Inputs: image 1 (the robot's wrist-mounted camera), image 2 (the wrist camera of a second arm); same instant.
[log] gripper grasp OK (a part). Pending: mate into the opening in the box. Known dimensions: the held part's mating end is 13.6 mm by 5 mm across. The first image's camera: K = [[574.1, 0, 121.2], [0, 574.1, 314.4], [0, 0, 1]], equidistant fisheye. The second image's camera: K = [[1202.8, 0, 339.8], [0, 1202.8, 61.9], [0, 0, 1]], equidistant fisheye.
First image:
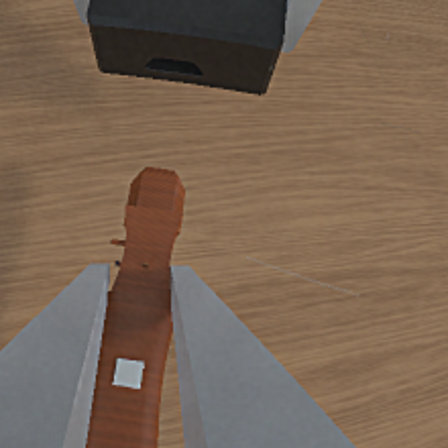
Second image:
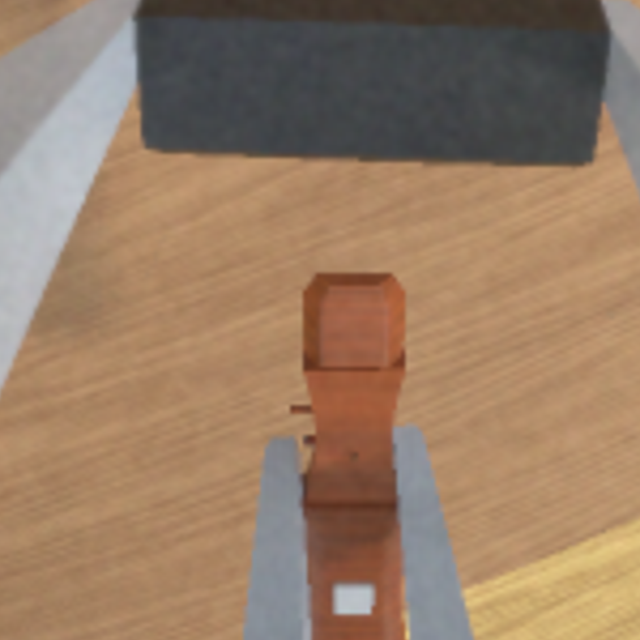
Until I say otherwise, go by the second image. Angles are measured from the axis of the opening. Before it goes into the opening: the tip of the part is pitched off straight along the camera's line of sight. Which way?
Away from the lens

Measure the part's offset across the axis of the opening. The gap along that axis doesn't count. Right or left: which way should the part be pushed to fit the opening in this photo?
It should be pushed to the left.

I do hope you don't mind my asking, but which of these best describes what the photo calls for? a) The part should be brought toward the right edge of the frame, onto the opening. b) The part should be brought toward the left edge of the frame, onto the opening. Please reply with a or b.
b
